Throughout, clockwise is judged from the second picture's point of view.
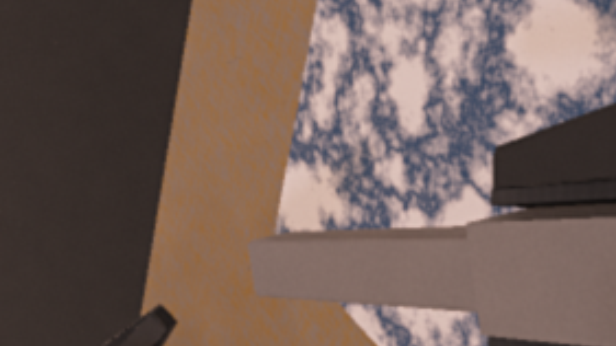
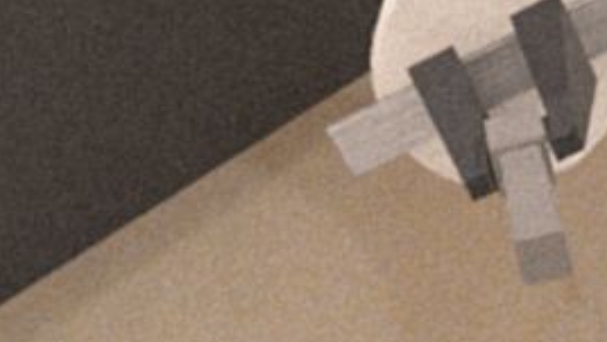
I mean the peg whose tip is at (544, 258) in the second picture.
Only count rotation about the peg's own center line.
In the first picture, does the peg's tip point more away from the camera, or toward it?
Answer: away
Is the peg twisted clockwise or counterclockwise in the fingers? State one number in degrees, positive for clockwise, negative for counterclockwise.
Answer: 12
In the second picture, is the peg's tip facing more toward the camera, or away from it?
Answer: toward
